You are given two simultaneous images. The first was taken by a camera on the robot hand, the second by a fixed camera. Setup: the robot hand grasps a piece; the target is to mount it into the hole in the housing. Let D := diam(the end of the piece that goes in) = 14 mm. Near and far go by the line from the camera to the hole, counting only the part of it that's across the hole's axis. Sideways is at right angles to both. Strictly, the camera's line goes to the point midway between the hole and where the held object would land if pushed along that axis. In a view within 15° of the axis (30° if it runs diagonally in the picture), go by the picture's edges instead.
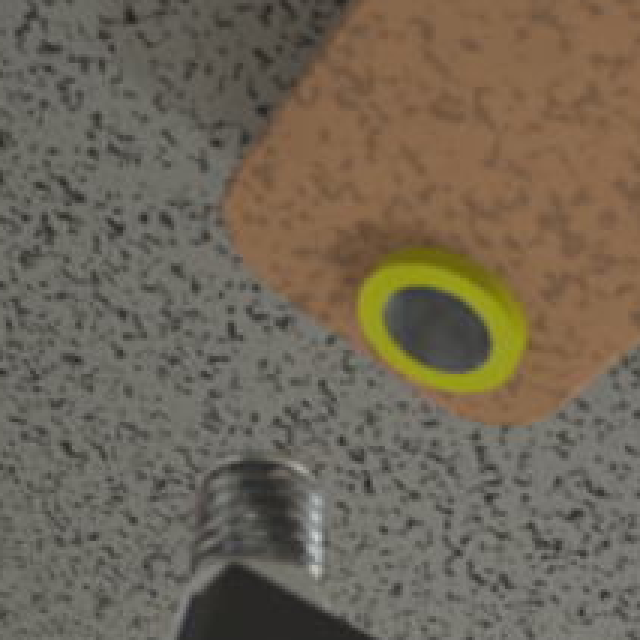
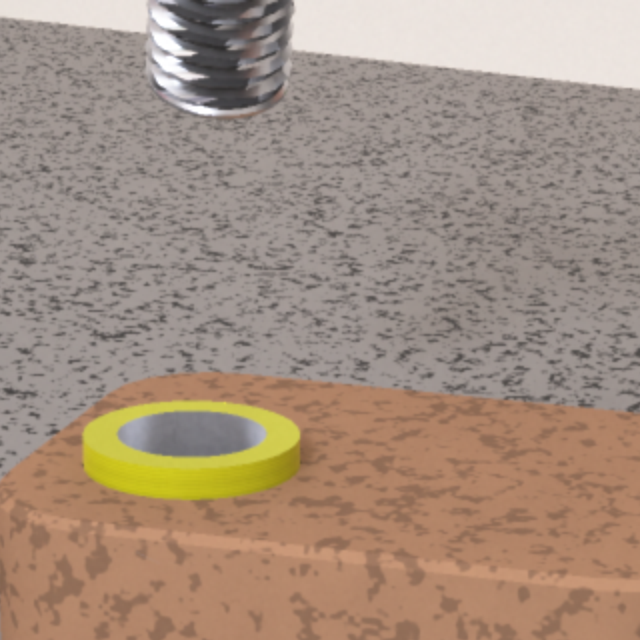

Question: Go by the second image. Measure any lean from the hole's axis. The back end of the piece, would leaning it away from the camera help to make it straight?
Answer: Yes
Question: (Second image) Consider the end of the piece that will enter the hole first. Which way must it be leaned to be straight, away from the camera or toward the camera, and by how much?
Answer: Toward the camera, 23°
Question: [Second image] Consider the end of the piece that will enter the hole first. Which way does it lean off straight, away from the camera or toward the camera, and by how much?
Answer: Away from the camera, 23°
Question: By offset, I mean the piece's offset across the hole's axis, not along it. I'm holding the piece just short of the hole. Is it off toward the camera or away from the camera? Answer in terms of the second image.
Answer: It's off away from the camera.
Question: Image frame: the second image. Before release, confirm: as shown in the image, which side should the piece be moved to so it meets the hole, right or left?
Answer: Left
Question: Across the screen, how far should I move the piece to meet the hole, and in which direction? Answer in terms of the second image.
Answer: 2.9 mm to the left
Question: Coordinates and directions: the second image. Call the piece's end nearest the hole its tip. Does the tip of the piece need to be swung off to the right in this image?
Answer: Yes.
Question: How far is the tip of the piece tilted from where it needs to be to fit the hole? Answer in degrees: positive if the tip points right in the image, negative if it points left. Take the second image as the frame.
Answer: -3°
